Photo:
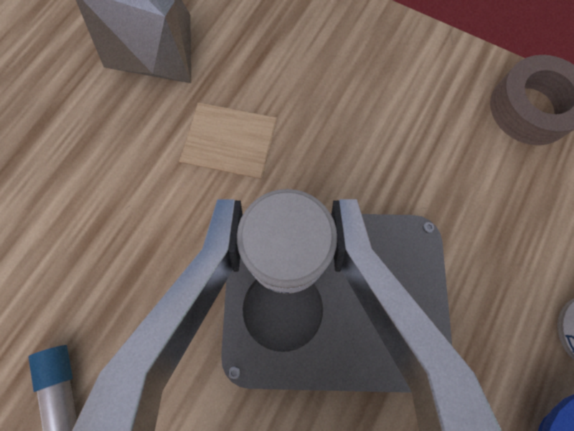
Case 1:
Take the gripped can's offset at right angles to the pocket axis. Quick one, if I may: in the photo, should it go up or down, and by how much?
Down, 21.0 mm
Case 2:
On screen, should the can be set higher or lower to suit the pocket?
lower
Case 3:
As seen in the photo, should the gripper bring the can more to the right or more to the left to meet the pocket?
It should bring it more to the left.
